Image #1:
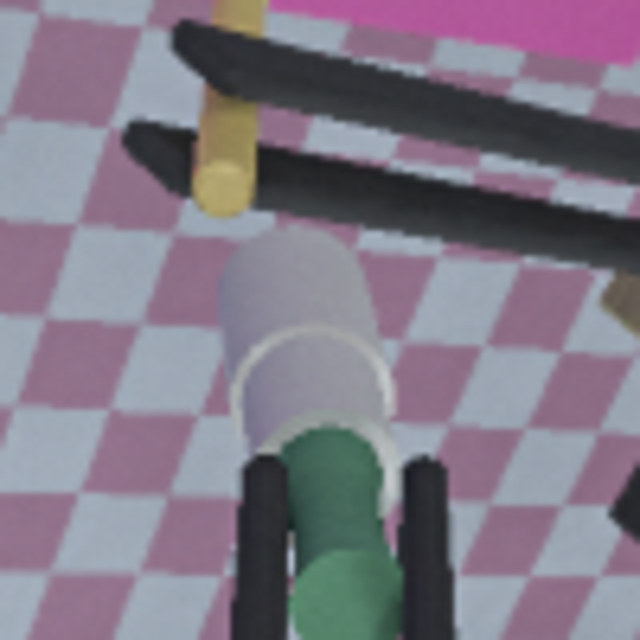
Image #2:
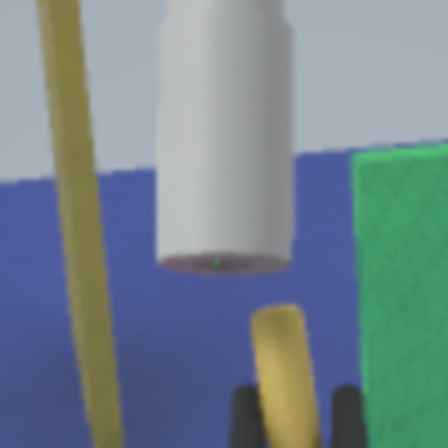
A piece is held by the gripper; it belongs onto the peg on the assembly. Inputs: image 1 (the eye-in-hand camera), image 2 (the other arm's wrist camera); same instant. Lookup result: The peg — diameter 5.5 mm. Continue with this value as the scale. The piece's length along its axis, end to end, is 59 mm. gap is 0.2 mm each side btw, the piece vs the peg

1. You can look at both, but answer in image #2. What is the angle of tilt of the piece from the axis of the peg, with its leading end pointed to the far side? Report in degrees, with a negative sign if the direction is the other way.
1
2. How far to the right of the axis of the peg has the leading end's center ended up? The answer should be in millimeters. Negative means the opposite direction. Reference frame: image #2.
-4.5
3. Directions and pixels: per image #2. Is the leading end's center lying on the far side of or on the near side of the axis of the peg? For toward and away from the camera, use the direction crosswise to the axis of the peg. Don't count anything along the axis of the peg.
Near side
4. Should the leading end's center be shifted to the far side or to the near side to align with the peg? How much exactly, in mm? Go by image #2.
Far side, 9.2 mm
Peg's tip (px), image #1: (222, 194)
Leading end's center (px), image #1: (291, 295)
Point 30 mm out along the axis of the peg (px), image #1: (205, 366)
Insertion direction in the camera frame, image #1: [0.00, -0.57, 0.82]
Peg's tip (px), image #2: (275, 309)
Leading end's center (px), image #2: (224, 265)
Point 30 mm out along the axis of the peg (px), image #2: (232, 28)
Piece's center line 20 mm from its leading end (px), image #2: (226, 65)
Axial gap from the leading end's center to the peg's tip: 3.6 mm
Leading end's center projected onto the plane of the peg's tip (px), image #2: (229, 301)
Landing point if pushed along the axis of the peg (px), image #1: (292, 276)
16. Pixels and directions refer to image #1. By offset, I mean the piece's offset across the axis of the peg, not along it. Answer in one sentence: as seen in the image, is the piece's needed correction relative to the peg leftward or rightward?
Its needed correction is leftward.
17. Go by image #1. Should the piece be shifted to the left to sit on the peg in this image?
Yes
